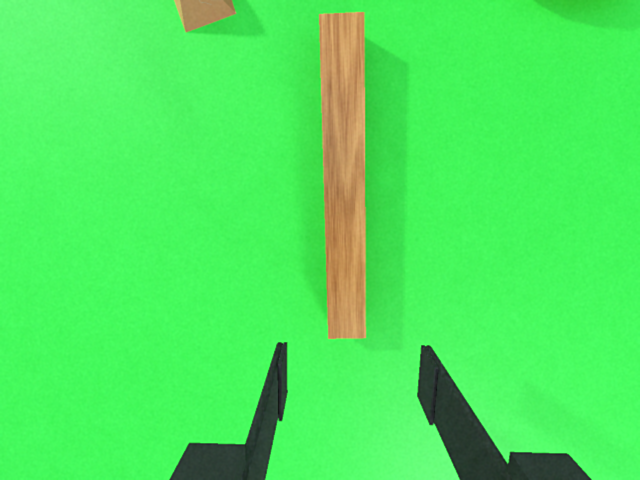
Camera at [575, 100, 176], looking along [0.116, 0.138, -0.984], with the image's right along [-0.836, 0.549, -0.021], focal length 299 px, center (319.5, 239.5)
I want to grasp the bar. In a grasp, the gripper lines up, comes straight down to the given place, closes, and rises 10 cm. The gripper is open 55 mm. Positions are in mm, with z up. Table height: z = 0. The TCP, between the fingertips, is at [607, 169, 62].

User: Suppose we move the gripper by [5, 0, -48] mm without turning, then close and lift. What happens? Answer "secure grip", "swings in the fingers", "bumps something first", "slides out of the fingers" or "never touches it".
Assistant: secure grip

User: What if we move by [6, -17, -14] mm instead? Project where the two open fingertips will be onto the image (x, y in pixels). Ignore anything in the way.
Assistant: [259, 327] and [378, 330]

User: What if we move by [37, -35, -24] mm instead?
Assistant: [192, 320] and [302, 322]

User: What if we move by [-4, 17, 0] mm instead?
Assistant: [318, 393] and [447, 396]

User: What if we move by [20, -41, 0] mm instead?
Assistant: [191, 314] and [325, 317]
